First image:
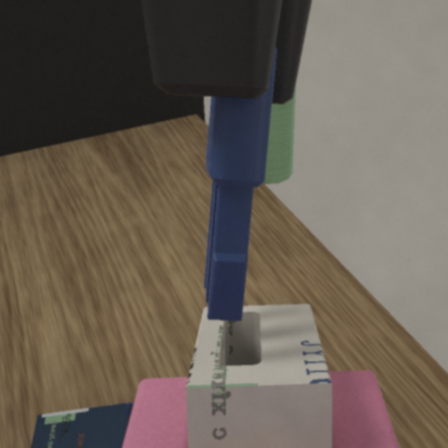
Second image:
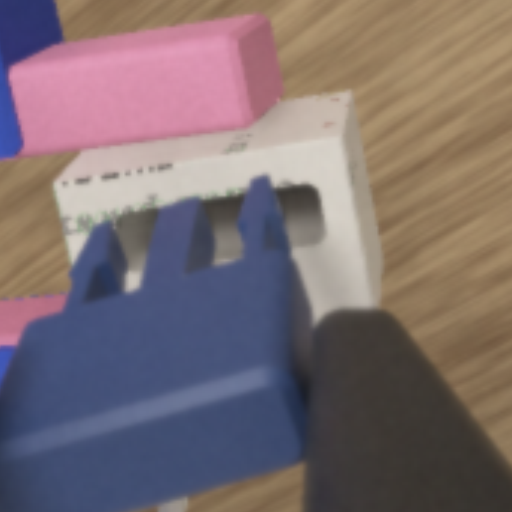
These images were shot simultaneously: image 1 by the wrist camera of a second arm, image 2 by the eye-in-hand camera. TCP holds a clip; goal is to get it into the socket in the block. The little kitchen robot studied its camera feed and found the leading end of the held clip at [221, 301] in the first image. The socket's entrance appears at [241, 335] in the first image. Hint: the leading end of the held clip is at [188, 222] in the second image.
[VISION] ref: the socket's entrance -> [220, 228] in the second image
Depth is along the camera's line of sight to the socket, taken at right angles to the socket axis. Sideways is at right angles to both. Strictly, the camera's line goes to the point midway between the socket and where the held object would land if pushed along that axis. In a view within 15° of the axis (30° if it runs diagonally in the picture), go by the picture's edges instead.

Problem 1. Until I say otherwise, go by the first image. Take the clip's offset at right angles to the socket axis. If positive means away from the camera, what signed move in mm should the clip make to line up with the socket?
+1.6 mm

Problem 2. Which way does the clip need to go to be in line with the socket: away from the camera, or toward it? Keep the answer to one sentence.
It needs to go away from the camera.

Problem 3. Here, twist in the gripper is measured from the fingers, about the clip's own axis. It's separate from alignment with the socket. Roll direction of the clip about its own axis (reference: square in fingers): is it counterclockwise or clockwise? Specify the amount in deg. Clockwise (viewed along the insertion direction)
counterclockwise, 17 degrees

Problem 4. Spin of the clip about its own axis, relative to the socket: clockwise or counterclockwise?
counterclockwise

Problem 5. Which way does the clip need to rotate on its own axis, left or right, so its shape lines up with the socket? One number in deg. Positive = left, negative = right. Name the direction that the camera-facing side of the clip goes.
7

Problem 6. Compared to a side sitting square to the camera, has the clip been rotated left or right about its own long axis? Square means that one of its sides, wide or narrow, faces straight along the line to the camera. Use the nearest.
right

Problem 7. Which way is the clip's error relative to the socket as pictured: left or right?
Left

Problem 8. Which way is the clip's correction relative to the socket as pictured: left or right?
Right

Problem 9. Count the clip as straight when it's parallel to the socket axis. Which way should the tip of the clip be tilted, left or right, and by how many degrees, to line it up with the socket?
Right, 6 degrees

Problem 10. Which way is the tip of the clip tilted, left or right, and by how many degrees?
Left, 6 degrees

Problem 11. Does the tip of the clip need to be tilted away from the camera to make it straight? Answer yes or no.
yes

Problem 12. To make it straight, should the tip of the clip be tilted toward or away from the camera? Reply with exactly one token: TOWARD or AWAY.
AWAY

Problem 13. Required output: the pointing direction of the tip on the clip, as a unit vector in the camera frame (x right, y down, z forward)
[-0.09, 0.99, 0.09]

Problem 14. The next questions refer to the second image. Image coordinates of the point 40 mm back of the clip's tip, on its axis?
[145, 431]

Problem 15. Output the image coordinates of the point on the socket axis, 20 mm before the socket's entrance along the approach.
[192, 293]

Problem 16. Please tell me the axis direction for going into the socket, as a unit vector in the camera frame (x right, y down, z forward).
[0.04, -0.17, 0.98]

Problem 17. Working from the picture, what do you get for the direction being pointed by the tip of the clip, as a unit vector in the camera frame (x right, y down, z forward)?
[-0.03, -0.27, 0.96]

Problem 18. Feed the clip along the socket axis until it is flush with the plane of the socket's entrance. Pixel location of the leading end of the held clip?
[199, 202]

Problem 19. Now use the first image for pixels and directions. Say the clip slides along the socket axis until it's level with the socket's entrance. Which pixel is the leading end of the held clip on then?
[222, 340]

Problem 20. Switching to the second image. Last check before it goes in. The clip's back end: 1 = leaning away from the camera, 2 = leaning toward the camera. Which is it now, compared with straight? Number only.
1

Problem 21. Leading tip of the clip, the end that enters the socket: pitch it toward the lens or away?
Away
